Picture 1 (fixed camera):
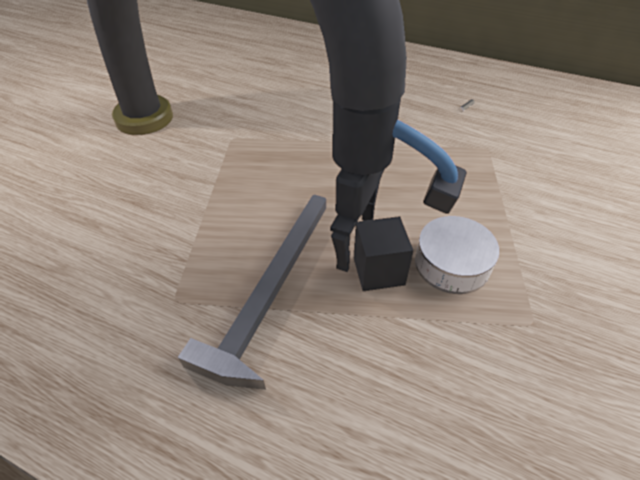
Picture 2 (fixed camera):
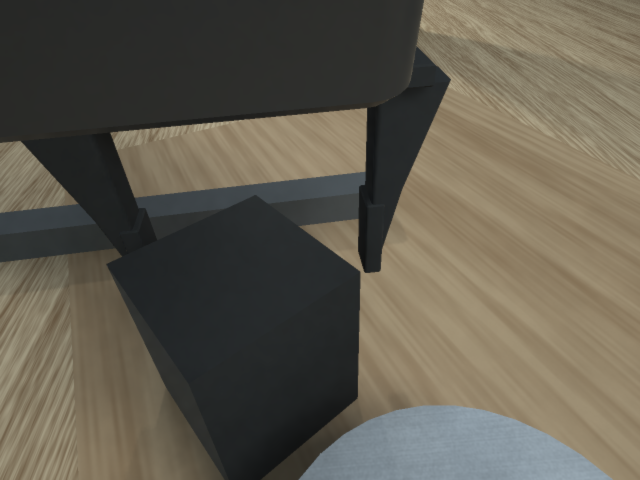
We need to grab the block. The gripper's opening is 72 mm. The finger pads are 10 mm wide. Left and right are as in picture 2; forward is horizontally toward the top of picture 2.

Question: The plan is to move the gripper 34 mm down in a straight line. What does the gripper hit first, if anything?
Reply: The table
